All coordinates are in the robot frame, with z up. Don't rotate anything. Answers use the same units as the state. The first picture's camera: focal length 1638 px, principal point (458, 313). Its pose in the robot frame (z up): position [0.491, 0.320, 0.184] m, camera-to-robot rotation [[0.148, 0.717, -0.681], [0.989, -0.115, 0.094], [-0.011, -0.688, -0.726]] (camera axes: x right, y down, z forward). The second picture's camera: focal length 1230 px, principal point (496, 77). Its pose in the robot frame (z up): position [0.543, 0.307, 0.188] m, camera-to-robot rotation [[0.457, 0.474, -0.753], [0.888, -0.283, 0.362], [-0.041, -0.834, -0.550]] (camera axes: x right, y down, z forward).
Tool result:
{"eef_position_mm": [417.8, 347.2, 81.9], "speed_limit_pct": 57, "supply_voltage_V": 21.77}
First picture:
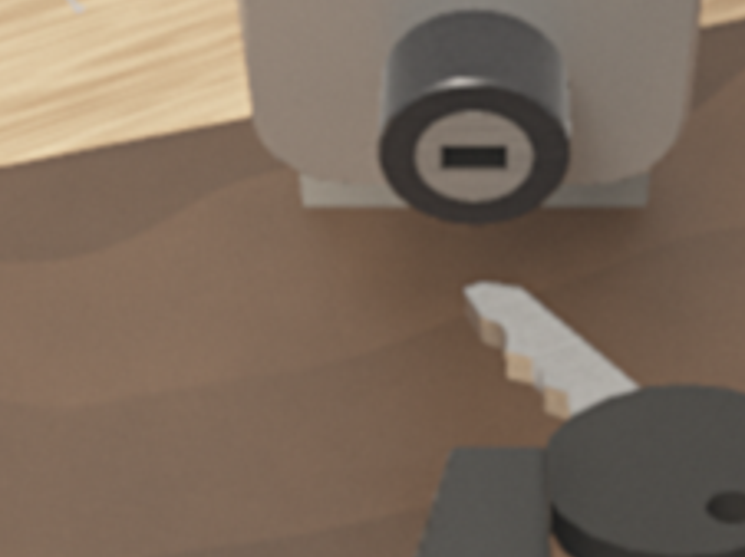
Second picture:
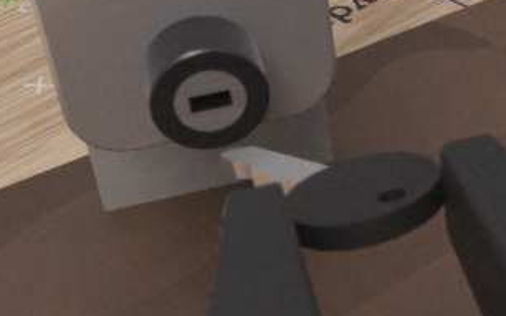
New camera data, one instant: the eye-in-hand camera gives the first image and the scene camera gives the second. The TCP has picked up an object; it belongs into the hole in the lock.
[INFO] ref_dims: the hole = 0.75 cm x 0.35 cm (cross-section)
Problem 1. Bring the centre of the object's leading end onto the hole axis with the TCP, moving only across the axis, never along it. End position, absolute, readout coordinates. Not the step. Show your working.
Now at [417.8, 347.2, 81.9]
Move by [0.0, -0.3, -6.7]
x: 417.8 + 0.0 = 417.8
y: 347.2 - 0.3 = 346.9
z: 81.9 - 6.7 = 75.2
=> [417.8, 346.9, 75.2]

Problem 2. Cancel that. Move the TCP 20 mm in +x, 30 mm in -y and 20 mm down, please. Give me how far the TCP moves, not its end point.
[20.0, -30.0, -20.0]
